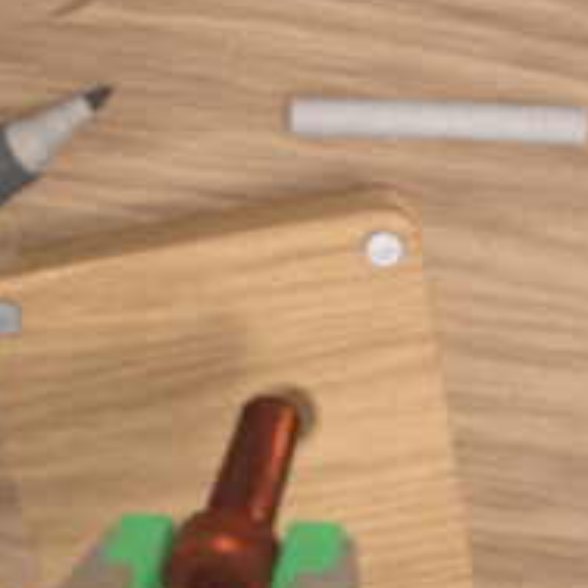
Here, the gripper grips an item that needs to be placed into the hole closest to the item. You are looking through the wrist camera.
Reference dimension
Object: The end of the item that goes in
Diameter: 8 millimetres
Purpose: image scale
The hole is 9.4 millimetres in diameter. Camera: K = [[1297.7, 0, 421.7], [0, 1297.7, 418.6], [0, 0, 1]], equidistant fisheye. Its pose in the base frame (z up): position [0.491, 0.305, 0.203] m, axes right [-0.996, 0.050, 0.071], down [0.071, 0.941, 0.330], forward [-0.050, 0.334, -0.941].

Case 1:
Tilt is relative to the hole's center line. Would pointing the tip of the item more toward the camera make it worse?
Yes

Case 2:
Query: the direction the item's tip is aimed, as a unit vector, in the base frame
[-0.15, -0.22, -0.96]

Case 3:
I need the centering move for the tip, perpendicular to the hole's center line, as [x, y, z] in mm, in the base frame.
[0.2, 10.3, 0.0]

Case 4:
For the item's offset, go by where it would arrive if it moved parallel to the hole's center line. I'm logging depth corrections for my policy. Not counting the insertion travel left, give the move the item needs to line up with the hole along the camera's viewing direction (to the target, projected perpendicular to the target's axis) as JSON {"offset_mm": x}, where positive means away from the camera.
{"offset_mm": 10.1}

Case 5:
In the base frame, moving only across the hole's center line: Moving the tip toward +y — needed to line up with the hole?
yes

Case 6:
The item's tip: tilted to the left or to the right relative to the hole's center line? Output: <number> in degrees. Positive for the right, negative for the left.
6.3

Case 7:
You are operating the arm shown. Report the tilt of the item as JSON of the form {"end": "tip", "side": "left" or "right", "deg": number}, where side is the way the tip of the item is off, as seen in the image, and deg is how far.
{"end": "tip", "side": "right", "deg": 6.3}
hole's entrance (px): [283, 417]
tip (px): [270, 419]
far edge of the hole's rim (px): [280, 447]
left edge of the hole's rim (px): [251, 414]
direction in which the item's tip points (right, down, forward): [0.07, -0.54, 0.84]
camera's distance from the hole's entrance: 19.0 cm
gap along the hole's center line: 30.0 mm
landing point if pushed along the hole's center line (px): [279, 350]
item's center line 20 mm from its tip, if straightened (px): [263, 481]
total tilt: 15.5°
